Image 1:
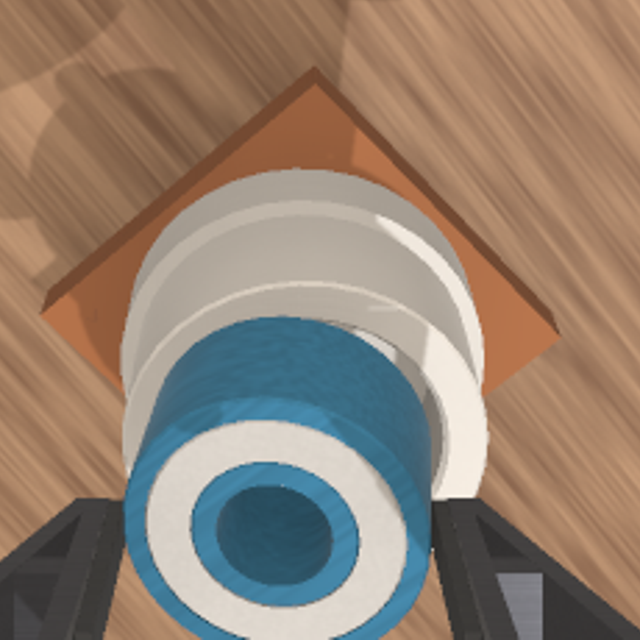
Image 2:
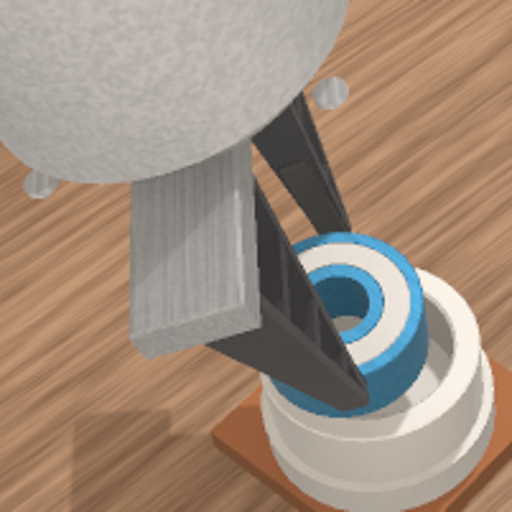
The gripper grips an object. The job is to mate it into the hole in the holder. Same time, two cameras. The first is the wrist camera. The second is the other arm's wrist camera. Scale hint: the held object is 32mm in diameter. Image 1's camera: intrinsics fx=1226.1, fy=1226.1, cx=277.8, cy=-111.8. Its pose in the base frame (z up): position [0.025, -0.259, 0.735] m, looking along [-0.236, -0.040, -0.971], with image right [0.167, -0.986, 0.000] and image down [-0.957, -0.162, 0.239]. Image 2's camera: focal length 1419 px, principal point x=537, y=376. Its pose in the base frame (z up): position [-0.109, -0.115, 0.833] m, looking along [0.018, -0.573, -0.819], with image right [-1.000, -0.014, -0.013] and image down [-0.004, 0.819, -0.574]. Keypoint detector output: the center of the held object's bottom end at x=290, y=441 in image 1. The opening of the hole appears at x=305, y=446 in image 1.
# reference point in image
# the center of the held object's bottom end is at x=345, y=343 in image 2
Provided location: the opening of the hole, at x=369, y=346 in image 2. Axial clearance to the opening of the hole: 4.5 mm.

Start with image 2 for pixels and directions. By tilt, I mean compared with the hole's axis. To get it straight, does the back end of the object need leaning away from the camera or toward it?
Away from the camera

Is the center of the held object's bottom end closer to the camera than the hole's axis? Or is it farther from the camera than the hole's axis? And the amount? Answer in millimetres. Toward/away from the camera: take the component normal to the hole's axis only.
Closer, 1.5 mm

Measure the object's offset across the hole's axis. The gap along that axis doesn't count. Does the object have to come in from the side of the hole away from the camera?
No
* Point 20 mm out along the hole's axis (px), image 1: x=309, y=579
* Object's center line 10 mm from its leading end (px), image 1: x=279, y=504
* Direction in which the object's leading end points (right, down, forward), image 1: [0.12, -0.23, 0.97]
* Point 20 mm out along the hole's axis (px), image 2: x=357, y=282
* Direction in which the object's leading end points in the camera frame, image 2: [0.00, 0.47, 0.88]
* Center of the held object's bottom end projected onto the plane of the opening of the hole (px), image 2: x=348, y=356
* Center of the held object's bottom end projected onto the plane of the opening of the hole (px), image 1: x=289, y=416

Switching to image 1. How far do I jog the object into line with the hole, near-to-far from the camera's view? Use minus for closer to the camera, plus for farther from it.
+4.2 mm

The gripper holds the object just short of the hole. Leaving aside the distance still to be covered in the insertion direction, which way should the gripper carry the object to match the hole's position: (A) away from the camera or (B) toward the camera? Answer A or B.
A
